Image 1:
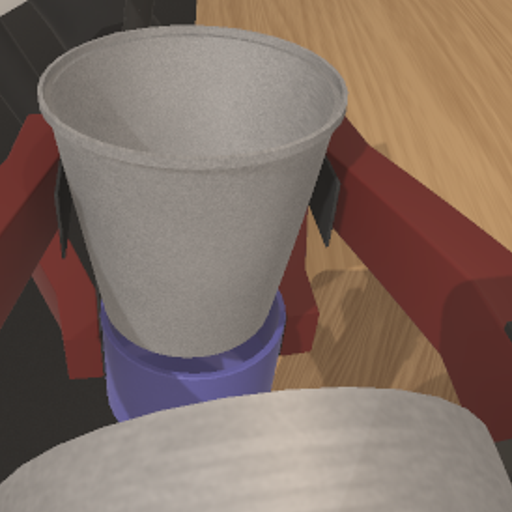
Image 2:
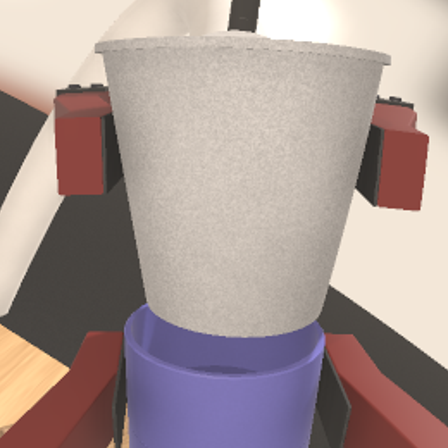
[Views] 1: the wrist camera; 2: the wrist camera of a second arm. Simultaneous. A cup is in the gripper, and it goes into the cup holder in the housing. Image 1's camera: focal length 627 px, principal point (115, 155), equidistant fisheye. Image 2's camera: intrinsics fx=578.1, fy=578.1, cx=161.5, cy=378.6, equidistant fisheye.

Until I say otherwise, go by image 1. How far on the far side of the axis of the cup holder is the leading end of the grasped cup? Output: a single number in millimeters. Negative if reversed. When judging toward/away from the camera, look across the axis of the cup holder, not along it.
-2.5
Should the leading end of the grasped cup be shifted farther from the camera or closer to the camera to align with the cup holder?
farther
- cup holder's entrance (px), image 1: (193, 306)
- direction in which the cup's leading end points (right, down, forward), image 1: [0.04, 0.85, 0.52]
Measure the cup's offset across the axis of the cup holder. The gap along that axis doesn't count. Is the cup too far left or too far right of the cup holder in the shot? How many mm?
Left, 1.8 mm
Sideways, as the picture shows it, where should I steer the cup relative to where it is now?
Further right
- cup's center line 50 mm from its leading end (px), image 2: (242, 94)
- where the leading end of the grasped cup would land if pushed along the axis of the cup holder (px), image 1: (186, 312)
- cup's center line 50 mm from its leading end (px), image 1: (192, 125)
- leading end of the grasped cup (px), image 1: (187, 293)
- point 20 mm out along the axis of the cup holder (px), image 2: (228, 250)
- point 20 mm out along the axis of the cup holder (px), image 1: (195, 250)
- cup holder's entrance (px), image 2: (225, 326)
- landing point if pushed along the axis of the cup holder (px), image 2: (233, 323)
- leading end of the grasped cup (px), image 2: (234, 297)
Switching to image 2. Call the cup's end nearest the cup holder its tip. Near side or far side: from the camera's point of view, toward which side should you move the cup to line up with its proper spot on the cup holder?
Near side
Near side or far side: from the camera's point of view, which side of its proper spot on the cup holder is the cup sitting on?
Far side
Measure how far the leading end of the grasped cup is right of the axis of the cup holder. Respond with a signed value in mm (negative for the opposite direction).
2.0
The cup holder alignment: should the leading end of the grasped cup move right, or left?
left
